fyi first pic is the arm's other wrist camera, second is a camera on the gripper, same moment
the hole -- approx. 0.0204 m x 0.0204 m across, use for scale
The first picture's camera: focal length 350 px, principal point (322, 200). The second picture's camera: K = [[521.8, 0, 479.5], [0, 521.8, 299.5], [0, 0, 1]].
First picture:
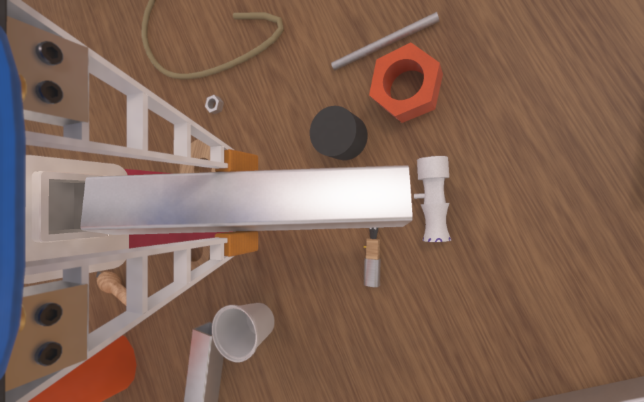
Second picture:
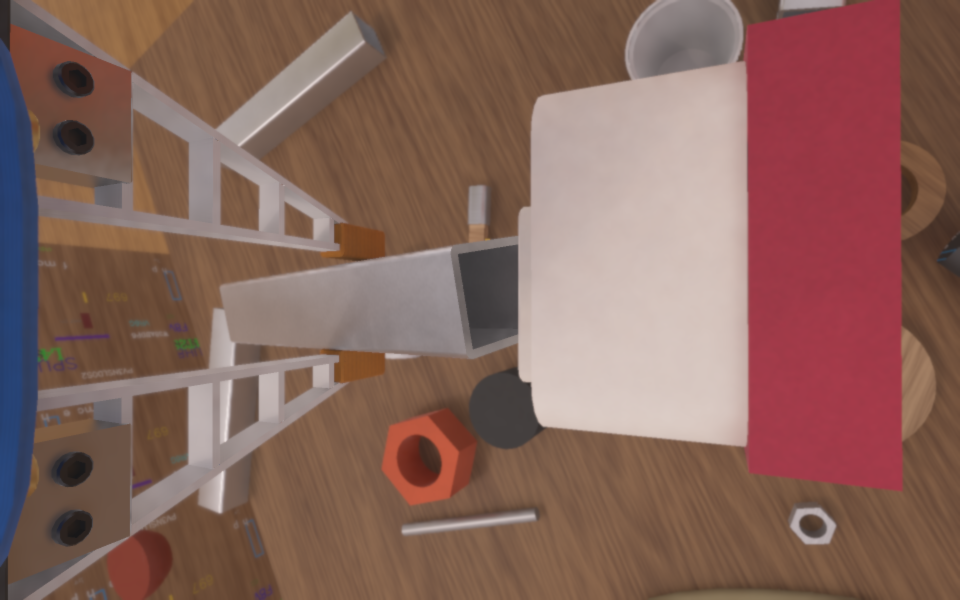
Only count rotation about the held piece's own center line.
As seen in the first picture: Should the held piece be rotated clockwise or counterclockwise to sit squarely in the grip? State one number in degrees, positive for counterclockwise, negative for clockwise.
+10
